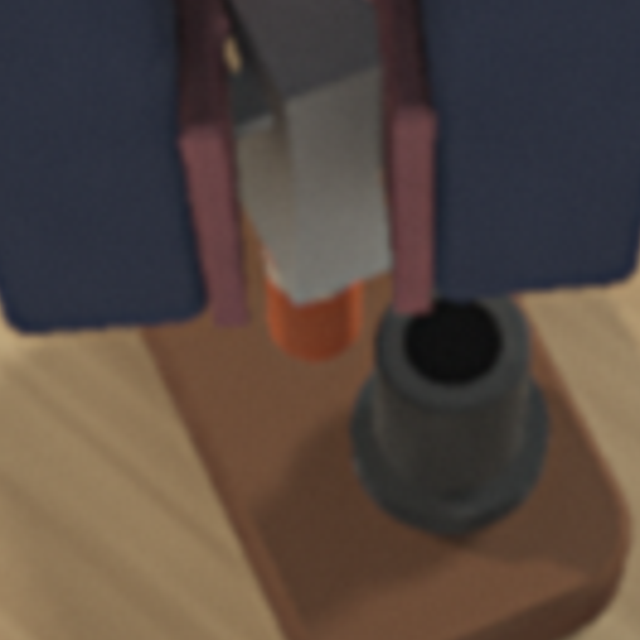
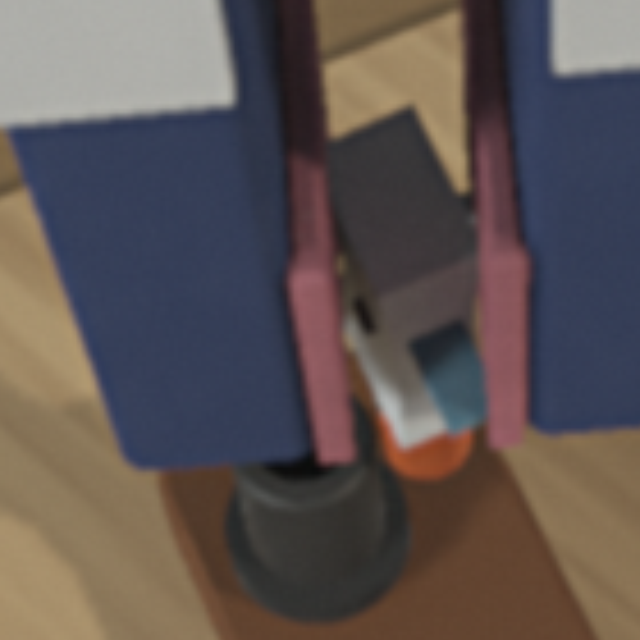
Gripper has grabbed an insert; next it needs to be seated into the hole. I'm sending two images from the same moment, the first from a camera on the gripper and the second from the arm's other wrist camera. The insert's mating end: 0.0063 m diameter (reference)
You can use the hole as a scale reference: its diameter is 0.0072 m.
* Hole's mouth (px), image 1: [452, 341]
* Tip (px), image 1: [315, 325]
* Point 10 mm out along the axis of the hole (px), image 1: [455, 270]
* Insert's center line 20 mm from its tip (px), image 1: [309, 152]
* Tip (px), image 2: [428, 440]
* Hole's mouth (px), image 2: [301, 439]
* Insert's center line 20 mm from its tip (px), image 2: [410, 310]
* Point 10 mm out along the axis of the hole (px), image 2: [288, 371]
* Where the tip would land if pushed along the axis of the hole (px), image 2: [428, 447]
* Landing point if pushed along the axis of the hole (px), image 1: [316, 332]
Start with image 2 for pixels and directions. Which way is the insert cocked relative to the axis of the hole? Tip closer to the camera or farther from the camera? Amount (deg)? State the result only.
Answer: 4 deg farther
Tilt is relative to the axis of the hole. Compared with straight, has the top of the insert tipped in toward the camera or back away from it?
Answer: It has tipped 4 degrees in toward the camera.
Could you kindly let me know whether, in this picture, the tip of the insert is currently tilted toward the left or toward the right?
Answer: The tip is tilted toward the right.
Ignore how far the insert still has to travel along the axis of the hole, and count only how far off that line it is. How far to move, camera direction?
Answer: 2.1 mm away from the camera.
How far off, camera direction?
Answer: 2.1 mm too close to the camera.
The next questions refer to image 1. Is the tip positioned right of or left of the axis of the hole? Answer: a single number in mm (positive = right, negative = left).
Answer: -9.5
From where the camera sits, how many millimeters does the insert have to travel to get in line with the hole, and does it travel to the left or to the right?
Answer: 9.5 mm, to the right
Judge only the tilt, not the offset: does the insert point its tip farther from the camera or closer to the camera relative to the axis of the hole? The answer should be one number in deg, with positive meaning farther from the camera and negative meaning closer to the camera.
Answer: -4
